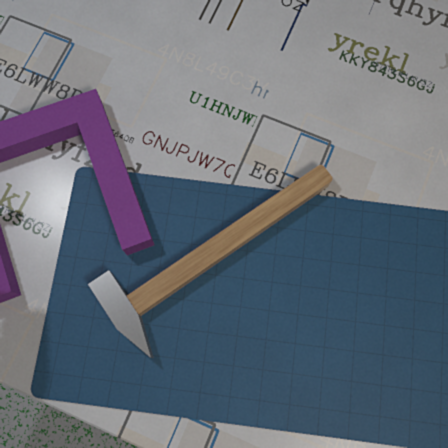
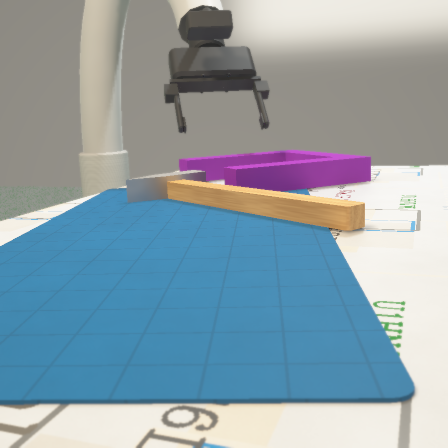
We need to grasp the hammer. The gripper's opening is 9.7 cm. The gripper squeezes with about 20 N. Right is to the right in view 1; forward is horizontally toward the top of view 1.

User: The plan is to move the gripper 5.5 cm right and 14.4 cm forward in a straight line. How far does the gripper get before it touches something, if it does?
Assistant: All the way
